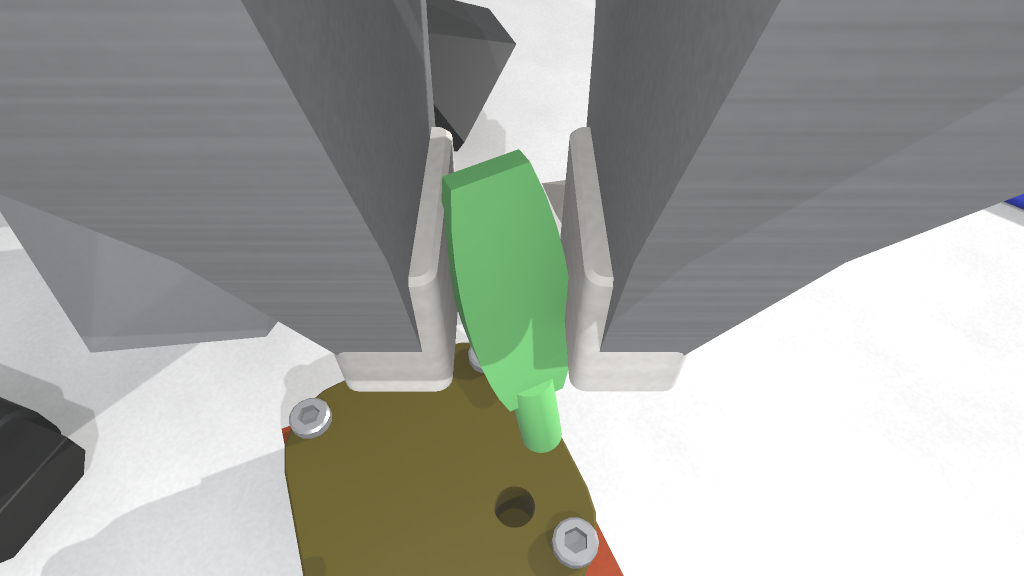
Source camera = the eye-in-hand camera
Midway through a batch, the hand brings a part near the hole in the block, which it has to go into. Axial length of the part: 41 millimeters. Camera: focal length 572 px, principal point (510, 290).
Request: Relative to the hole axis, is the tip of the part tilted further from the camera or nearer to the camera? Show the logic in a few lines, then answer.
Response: If it were straight, the part would be seen about 25° from end-on
It's seen about 31° from end-on
Its top leans 31 - 25 = 6° further from the camera, so its tip points nearer to the camera
Answer: nearer
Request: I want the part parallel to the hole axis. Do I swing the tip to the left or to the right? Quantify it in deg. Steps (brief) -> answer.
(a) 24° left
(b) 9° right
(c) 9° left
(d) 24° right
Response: Tip at (541, 435)
30 mm back along its center line: (506, 267)
If it were straight, that would be at (556, 288)
The difference has a component of 51.0 px to the left
At about 11.07 px/mm, that's 51.0 / 11.07 = 4.6 mm
Its top leans asin(4.6 / 30) = 9° that way, so its tip points to the right
Answer: c
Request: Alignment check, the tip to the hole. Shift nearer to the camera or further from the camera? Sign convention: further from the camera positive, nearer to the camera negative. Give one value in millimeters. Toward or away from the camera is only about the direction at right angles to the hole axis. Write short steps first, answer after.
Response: Tip at (541, 435), hole at (514, 506)
Gap along the axis ≈ 14.8 mm
Pushed straight in, it lands at (537, 478)
Its miss has a component of 29.7 px further from the camera
Scale that way ≈ 6.79 px/mm
Offset = 29.7 / 6.79 = 4.4 mm
Answer: -4.4
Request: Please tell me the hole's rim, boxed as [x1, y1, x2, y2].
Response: [494, 486, 534, 527]
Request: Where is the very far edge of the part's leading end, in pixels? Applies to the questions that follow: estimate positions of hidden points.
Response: (542, 418)
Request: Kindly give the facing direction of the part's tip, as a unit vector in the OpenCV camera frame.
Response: [0.15, 0.70, 0.70]
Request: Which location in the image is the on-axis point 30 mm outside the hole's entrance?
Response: (515, 409)
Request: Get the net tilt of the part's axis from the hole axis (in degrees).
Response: 10
